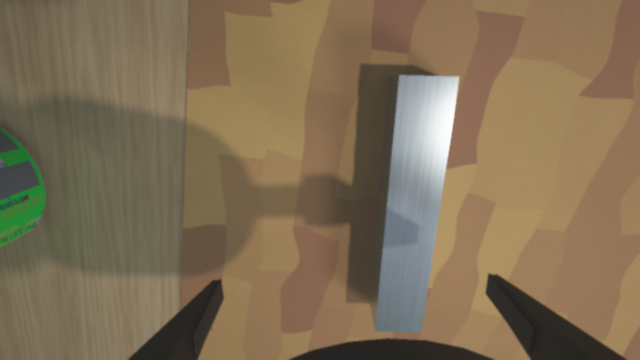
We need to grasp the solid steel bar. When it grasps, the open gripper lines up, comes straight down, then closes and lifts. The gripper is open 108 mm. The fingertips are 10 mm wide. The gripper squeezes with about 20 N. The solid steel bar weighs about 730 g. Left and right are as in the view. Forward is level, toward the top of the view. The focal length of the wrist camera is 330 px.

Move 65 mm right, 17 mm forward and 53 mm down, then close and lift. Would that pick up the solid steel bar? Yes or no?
Yes

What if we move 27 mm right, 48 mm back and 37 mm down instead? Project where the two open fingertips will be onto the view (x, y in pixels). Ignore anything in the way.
(296, 320) and (489, 316)

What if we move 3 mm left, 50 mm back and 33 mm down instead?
(243, 328) and (439, 324)

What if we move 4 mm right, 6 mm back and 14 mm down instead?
(241, 280) and (478, 275)
